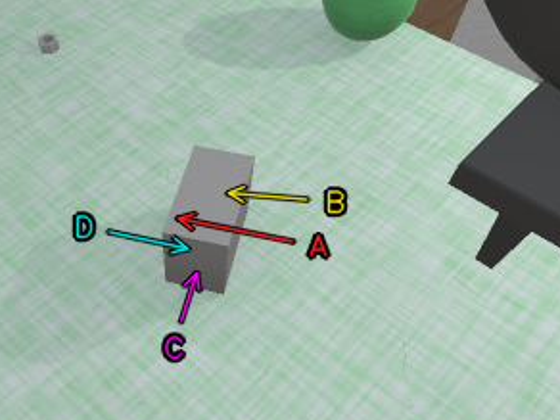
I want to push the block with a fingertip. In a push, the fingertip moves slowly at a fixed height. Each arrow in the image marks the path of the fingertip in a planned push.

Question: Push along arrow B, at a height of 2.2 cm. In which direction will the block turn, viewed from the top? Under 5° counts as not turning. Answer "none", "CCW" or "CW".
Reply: CCW

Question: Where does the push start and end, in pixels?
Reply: From (307, 199) to (228, 193)
